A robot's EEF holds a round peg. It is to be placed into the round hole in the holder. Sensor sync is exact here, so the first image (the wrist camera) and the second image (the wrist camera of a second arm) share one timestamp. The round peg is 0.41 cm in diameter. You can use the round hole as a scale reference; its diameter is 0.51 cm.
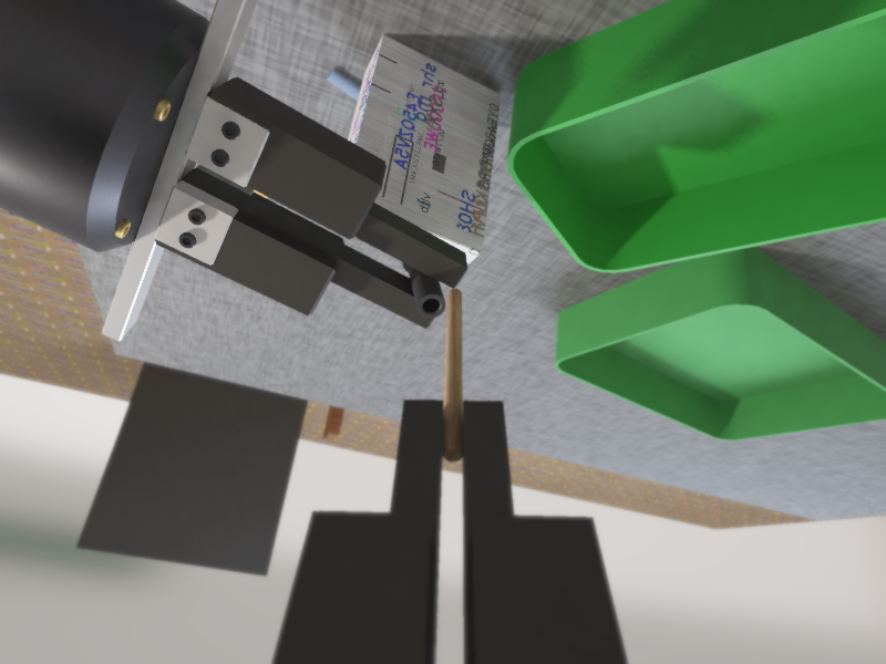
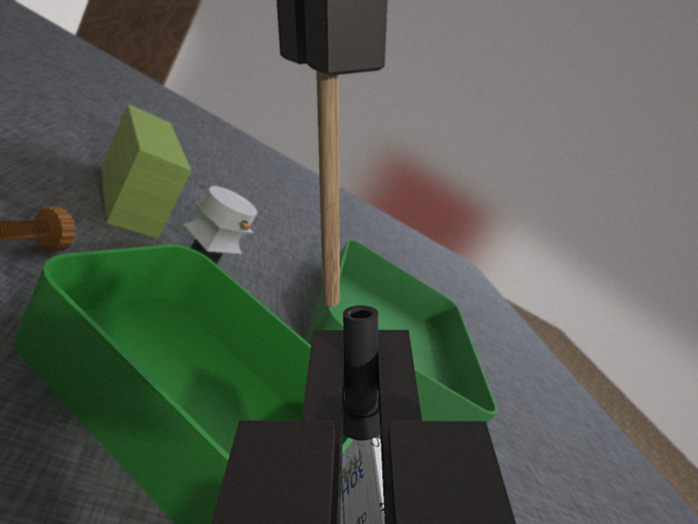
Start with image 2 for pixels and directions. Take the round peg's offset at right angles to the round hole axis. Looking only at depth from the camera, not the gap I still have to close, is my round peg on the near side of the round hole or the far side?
It's on the far side.
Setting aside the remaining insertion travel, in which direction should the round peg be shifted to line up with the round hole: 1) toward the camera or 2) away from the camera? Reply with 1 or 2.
1
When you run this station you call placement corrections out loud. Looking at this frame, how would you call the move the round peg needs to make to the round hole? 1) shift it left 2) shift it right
2
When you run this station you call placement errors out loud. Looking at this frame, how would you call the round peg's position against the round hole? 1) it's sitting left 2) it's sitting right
1
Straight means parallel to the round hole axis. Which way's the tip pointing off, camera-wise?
Away from the camera.
